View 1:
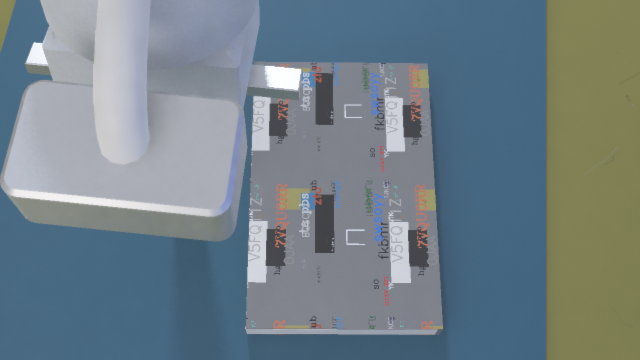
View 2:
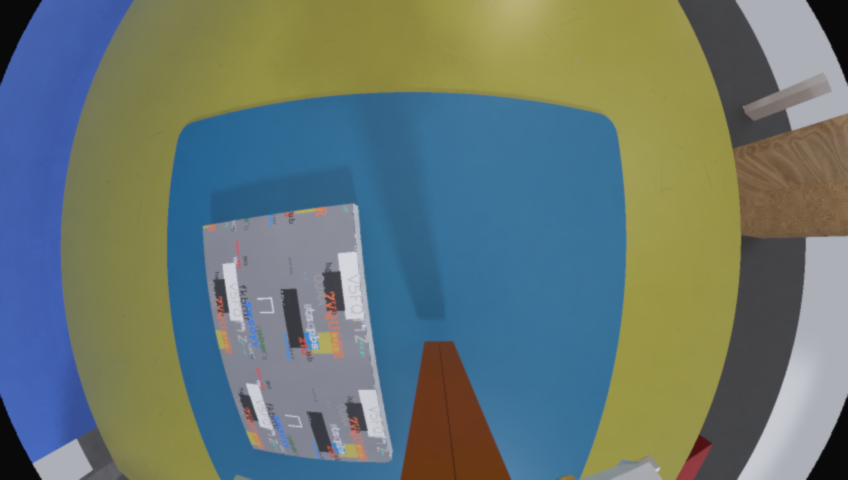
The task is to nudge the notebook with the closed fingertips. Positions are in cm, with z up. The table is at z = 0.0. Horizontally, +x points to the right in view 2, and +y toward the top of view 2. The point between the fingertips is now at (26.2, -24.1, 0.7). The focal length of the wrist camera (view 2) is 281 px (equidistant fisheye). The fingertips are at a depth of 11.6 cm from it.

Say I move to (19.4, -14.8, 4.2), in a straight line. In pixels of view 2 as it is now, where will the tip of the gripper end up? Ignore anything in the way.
(256, 108)

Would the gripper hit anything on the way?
No
